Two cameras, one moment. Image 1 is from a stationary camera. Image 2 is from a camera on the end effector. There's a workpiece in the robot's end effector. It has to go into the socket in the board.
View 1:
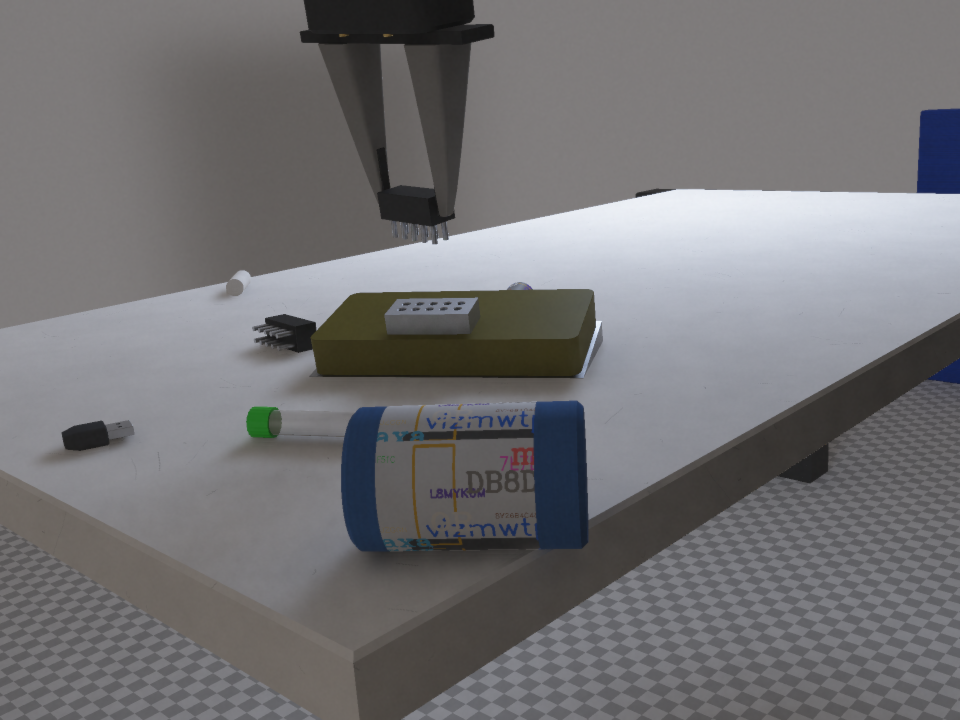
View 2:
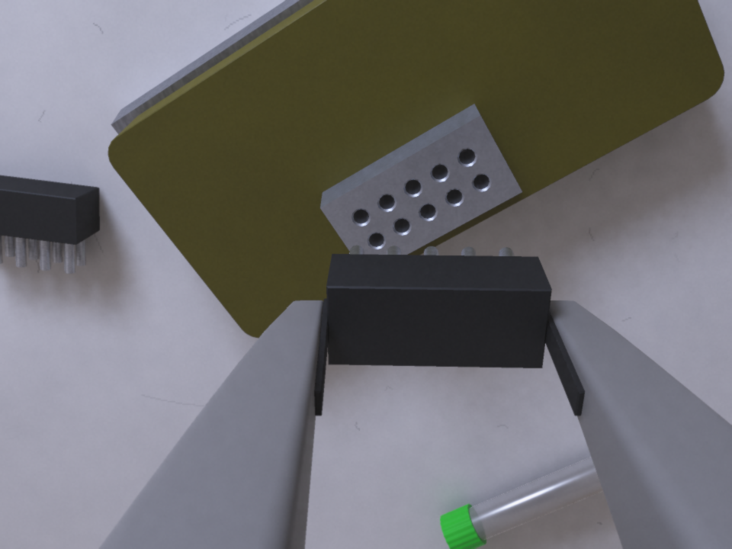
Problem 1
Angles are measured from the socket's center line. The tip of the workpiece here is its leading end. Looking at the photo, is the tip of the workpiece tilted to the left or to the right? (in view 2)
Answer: To the right.
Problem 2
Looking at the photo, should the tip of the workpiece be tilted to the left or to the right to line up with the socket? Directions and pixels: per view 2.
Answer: To the left.
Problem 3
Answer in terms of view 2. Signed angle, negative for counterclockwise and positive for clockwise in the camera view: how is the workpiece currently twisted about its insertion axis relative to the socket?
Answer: 31°
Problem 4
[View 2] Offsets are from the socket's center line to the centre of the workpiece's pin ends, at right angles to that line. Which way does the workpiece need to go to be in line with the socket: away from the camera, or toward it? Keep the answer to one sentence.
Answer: It needs to go toward the camera.
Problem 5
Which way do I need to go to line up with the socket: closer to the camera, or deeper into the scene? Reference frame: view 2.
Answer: Closer to the camera.
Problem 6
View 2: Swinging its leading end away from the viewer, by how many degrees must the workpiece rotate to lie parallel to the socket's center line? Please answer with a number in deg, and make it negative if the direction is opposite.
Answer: -1
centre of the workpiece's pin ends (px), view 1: [420, 238]
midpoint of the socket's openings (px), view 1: [431, 306]
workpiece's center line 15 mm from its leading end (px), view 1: [416, 211]
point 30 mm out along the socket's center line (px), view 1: [424, 254]
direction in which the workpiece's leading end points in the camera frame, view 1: [0.12, 0.92, 0.38]
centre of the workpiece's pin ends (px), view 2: [430, 269]
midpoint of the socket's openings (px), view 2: [420, 200]
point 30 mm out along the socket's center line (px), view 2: [429, 247]
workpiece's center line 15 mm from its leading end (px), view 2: [433, 301]
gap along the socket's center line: 40 mm
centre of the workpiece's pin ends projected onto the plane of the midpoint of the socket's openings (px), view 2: [419, 203]
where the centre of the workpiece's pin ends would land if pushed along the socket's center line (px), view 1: [429, 306]
